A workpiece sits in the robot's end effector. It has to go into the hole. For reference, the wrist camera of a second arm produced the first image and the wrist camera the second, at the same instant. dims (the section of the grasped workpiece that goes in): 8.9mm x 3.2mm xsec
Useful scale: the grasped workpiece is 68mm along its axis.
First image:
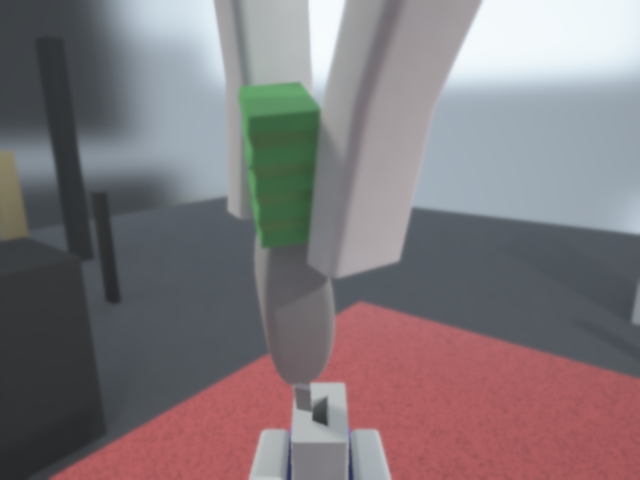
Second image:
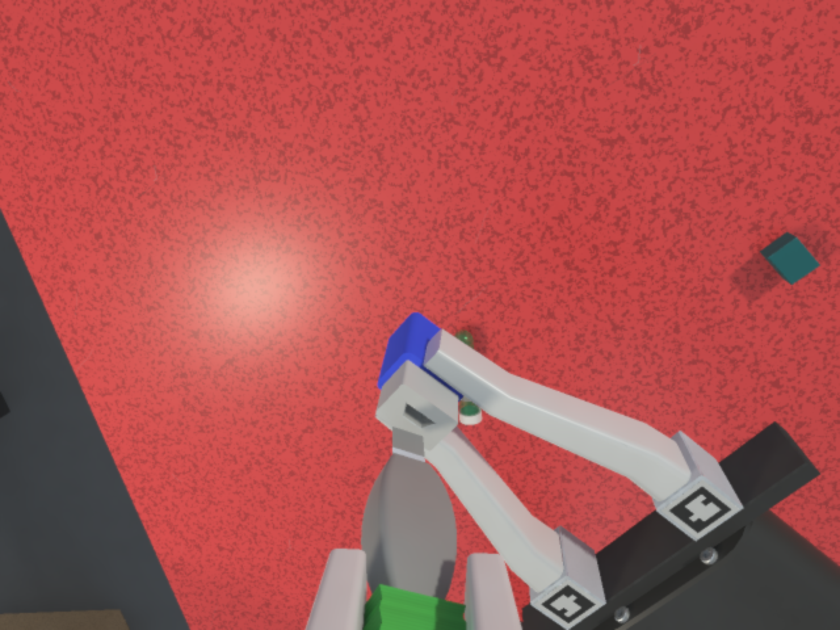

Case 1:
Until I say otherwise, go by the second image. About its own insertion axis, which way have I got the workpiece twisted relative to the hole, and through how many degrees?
Counterclockwise, through 12 degrees.
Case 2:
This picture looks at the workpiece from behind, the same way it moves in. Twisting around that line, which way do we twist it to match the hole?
Clockwise.
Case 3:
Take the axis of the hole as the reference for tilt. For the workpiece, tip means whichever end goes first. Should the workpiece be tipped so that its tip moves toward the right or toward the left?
Its tip should move toward the right.
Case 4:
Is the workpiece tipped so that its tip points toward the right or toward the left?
Its tip points toward the left.
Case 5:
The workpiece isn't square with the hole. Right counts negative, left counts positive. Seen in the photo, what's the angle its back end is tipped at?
-8°
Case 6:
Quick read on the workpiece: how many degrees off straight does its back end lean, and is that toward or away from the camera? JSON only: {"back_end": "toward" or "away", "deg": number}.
{"back_end": "away", "deg": 7}
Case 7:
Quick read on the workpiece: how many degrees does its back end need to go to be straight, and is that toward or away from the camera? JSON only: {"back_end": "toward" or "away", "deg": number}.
{"back_end": "toward", "deg": 7}
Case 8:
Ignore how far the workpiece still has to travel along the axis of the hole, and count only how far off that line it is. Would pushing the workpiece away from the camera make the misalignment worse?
Yes
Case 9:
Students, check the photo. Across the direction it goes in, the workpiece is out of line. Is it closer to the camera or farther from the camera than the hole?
Farther
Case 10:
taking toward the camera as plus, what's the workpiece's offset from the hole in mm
-3.5 mm
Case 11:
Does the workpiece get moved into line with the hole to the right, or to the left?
right
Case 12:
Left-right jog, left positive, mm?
-2.4 mm
